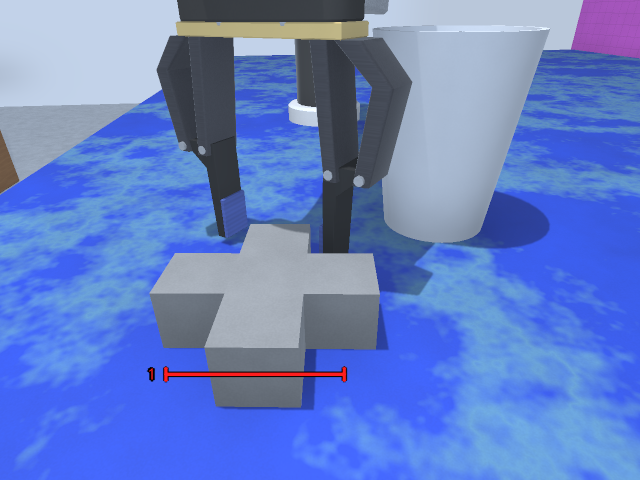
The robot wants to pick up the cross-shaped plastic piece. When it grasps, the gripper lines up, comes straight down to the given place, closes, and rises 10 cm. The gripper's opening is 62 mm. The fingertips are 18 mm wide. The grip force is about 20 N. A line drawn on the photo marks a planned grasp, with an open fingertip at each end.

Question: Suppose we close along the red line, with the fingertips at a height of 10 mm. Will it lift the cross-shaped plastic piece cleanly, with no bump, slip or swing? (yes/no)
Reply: yes

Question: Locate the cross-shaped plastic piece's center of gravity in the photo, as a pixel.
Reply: (271, 299)
